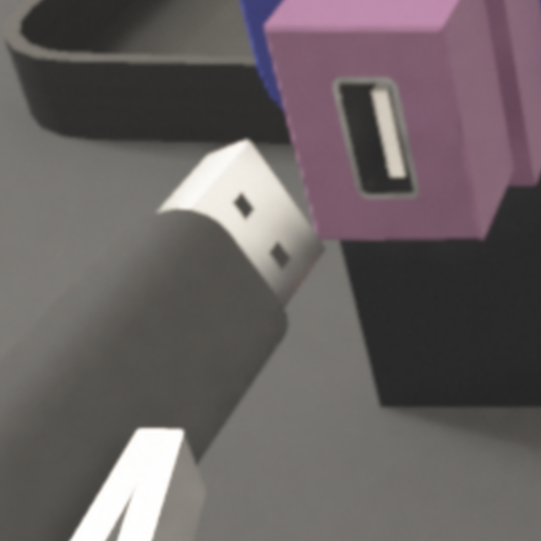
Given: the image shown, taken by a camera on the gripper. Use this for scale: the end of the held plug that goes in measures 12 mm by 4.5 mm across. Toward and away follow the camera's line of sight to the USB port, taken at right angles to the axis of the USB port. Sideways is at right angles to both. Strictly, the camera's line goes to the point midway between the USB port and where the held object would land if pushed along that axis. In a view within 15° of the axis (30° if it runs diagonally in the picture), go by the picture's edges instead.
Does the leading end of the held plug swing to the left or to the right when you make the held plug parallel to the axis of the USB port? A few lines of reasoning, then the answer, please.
Leading end at (268, 202)
30 mm back along its center line: (88, 430)
If it were straight, that would be at (111, 441)
The difference has a component of 26.1 px to the left
At about 15.1 px/mm, that's 26.1 / 15.1 = 1.7 mm
Its rear end leans asin(1.7 / 30) = 3° that way, so its leading end points to the right
Answer: Left
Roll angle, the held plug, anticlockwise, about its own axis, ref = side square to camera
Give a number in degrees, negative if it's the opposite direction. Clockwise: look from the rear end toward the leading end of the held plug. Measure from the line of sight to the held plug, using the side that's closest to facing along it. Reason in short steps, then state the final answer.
Across its leading end, its midline runs from (228, 147) to (307, 255)
Square to the camera, that would run from (207, 162) to (328, 241)
So it's rolled about 26° clockwise
Answer: -26
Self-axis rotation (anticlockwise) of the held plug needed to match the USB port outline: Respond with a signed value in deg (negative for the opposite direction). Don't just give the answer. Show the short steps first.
Across its leading end, its midline runs from (228, 147) to (307, 255)
Matched to the USB port, that would run from (253, 142) to (282, 259)
So it's rolled about 23° anticlockwise
Answer: -23
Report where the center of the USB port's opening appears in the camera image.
(376, 139)
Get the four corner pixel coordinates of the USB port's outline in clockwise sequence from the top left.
(336, 82), (391, 81), (415, 194), (362, 194)
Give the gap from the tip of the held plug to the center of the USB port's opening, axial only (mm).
13.9
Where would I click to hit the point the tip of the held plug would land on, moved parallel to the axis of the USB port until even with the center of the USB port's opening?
(322, 119)
